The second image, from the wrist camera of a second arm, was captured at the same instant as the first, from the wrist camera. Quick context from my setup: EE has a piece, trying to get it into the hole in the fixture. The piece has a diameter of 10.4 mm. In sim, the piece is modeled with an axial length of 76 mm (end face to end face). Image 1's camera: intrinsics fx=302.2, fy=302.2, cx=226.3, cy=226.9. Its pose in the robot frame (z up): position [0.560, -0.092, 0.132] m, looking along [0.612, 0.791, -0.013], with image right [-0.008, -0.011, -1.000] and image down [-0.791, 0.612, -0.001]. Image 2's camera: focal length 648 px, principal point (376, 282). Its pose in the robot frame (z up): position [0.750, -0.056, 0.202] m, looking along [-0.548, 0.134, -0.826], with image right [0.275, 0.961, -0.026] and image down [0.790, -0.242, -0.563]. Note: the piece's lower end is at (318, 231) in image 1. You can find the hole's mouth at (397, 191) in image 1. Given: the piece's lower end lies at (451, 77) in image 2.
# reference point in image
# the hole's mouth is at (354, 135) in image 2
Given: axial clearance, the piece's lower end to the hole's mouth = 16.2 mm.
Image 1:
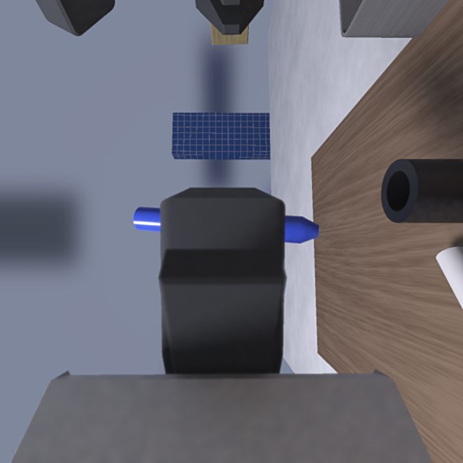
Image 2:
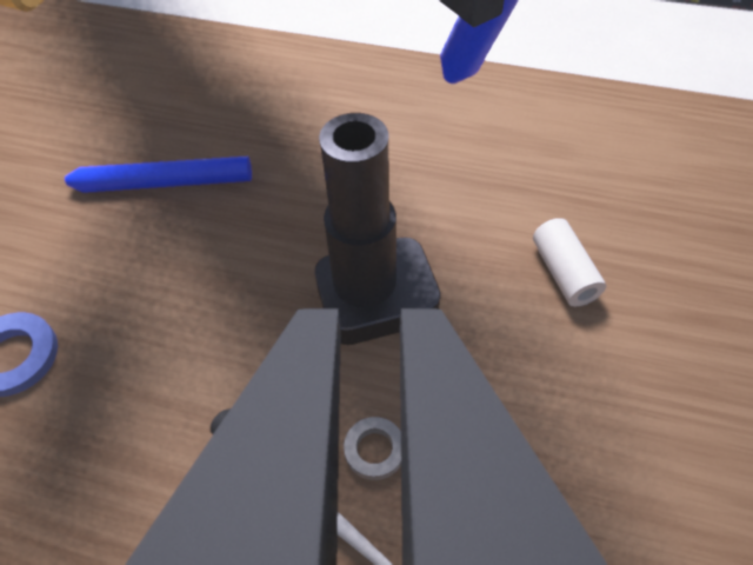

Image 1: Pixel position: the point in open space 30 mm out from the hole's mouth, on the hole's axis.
(295, 191)

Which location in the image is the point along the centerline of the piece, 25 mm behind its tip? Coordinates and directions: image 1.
(252, 226)

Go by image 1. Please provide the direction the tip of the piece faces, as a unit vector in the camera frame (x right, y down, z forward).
[0.95, 0.07, -0.31]

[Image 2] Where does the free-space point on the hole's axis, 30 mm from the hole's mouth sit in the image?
(346, 38)

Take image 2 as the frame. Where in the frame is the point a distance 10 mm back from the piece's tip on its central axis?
(466, 48)

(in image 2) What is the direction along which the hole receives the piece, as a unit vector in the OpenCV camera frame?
[0.03, 0.56, 0.83]

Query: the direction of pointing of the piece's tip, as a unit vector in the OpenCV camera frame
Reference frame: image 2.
[-0.25, 0.38, 0.89]

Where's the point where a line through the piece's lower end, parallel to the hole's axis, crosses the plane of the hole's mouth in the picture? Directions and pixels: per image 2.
(447, 126)

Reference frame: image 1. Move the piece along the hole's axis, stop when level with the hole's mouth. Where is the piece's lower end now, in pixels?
(362, 231)

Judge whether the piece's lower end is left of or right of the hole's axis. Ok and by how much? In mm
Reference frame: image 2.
right, 25 mm

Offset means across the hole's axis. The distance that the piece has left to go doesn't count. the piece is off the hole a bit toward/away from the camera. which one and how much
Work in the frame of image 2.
away, 4 mm

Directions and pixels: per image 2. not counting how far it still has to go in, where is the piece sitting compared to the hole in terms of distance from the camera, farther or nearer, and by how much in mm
farther, 4 mm

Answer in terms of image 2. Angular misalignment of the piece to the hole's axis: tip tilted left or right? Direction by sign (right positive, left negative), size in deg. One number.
-16

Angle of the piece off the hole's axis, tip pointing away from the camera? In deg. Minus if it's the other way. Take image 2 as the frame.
11
